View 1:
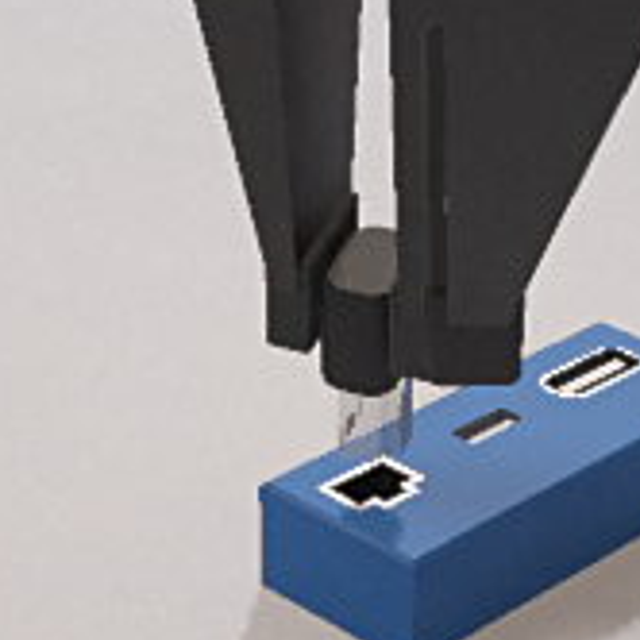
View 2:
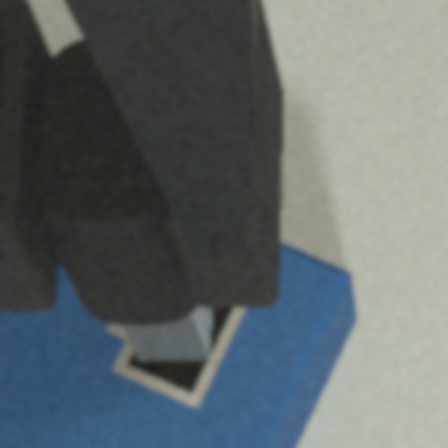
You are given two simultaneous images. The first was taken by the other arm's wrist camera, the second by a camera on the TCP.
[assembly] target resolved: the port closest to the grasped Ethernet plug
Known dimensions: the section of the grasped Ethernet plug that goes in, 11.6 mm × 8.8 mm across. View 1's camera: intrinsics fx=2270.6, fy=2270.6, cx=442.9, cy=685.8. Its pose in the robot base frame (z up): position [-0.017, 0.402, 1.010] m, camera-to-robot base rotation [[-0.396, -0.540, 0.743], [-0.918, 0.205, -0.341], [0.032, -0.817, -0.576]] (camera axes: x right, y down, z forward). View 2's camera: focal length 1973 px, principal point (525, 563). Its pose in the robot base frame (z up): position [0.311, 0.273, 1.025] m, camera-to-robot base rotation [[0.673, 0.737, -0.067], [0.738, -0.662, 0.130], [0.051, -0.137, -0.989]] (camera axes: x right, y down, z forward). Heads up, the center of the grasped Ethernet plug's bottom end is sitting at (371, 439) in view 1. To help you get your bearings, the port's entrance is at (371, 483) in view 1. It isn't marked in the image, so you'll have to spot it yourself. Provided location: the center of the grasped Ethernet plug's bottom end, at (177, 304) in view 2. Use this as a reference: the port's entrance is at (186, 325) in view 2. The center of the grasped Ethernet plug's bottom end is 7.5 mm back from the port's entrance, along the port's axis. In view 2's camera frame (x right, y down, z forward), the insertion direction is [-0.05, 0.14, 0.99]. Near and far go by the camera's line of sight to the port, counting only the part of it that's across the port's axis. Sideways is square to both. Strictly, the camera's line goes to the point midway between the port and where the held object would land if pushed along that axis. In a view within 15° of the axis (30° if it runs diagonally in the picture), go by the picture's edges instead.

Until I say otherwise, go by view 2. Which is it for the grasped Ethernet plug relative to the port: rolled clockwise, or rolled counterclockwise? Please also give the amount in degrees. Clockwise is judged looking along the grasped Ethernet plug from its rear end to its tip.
25° counterclockwise

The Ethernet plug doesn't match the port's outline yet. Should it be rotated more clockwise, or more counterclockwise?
It should be rotated more clockwise.

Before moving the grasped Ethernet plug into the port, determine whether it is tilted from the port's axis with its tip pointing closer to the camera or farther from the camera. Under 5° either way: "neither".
closer

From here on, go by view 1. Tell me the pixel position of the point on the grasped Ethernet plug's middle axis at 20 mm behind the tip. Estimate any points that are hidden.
(372, 330)

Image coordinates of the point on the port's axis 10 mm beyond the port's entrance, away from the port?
(372, 424)

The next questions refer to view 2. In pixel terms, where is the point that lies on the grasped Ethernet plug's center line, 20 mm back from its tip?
(135, 202)

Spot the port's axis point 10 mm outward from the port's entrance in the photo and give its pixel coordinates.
(173, 297)

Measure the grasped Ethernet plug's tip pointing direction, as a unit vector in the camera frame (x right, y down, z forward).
[0.01, 0.30, 0.95]

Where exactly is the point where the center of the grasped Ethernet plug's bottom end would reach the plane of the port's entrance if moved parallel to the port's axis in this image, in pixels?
(186, 324)

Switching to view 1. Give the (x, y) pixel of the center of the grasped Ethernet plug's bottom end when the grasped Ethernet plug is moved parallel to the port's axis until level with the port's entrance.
(370, 483)
